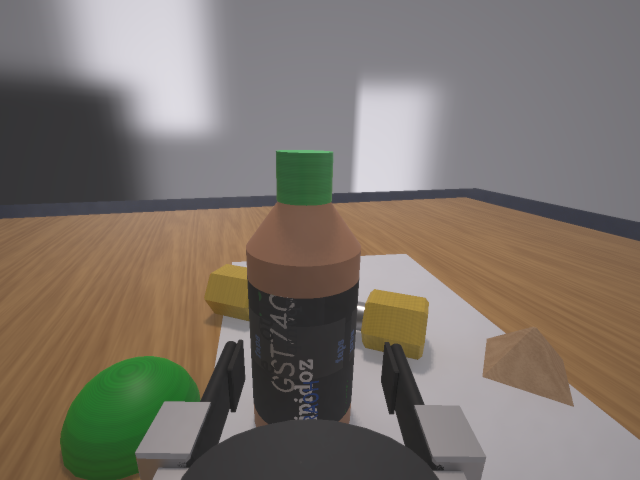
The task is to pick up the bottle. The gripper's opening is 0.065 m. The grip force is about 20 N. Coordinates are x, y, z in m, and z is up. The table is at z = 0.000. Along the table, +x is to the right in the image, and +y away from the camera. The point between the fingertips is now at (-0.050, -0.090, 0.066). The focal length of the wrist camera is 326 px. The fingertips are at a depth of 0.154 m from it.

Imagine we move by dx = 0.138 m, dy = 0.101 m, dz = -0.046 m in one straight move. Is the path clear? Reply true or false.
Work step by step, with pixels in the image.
Path of the gripper's tip: (313, 360) to (484, 329)
Height above the table: 0.066 m to 0.020 m
After 0.016 m, a finger hits the bottle at (272, 336).
Answer: false

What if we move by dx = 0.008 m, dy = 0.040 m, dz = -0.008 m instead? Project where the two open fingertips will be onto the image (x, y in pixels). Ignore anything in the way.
(274, 327) and (383, 329)

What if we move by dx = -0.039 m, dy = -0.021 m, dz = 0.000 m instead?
(138, 391) and (298, 393)

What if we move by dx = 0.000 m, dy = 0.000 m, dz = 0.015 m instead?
(242, 332) and (384, 334)

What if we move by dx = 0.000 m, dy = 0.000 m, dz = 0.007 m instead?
(243, 346) and (383, 349)

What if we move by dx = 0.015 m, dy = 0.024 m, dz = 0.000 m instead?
(281, 330) and (400, 332)

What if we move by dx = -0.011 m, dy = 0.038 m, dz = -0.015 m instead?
(241, 338) and (350, 339)

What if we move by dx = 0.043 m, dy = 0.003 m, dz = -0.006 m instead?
(335, 367) and (468, 369)

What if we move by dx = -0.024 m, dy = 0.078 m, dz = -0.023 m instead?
(235, 313) and (326, 315)
